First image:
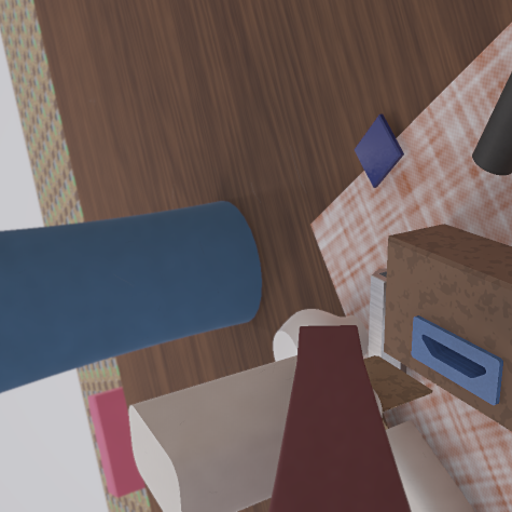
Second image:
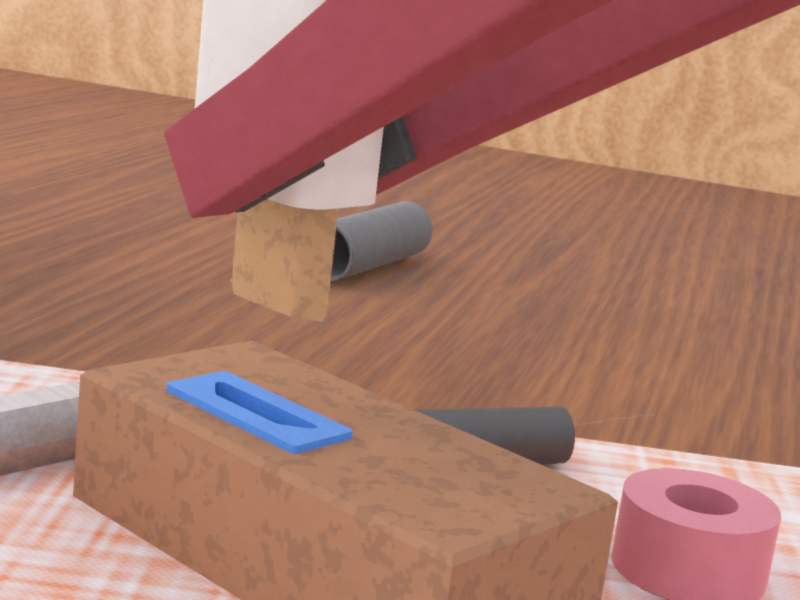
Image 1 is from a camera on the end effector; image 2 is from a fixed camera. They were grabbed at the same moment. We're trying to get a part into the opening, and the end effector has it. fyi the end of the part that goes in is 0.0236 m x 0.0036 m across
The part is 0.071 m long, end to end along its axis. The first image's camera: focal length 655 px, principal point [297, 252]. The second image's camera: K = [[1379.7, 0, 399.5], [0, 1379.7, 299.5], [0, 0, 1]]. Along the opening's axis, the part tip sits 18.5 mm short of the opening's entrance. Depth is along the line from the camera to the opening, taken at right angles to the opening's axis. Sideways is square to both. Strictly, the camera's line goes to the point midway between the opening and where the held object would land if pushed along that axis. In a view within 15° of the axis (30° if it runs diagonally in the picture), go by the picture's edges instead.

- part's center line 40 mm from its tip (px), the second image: [293, 64]

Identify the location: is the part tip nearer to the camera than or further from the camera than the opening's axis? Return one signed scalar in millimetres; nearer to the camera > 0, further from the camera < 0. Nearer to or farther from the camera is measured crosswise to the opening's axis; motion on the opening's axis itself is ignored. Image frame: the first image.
0.5
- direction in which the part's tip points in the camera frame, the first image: [0.85, -0.18, 0.50]
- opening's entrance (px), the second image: [257, 406]
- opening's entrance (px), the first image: [451, 358]
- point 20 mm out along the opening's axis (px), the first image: [397, 377]
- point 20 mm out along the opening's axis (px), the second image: [268, 294]
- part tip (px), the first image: [403, 377]

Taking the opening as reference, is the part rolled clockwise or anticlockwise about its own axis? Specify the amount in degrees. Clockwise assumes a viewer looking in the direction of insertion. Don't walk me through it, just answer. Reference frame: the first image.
0°
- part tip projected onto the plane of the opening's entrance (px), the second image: [259, 407]
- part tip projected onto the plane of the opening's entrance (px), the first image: [453, 360]

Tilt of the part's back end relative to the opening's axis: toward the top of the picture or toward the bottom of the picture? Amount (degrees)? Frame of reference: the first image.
0°
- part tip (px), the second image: [269, 304]
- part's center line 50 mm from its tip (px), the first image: [239, 436]

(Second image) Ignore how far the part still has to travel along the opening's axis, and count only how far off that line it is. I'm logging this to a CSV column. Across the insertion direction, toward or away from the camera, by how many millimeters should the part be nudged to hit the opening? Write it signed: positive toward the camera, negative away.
-0.7

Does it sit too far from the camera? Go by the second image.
No.
